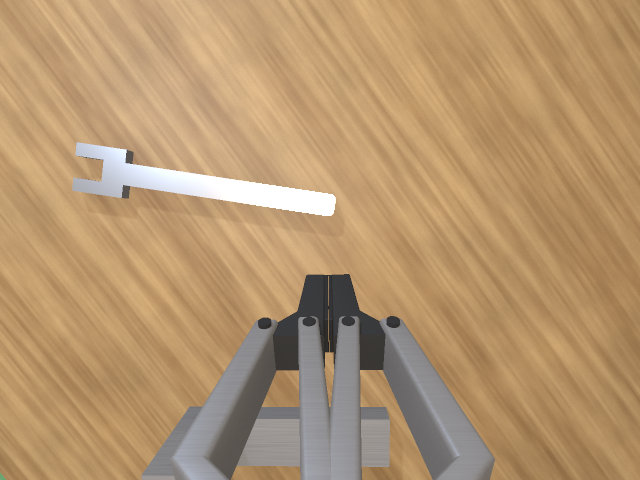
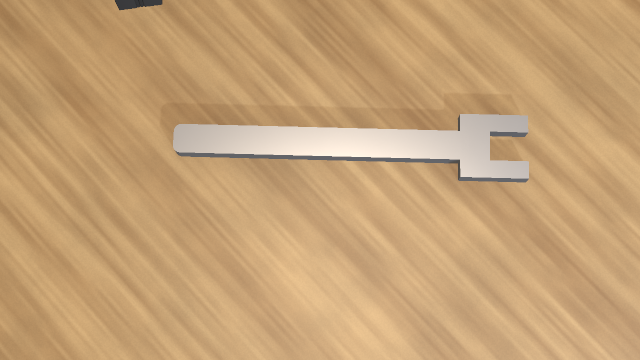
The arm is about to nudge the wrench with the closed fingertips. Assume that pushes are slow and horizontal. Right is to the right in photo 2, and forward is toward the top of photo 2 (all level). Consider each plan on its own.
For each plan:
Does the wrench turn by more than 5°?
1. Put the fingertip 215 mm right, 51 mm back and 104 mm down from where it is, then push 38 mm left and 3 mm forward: No.
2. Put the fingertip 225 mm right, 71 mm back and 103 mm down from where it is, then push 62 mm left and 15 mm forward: No.
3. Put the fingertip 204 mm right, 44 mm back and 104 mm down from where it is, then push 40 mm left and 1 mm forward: No.
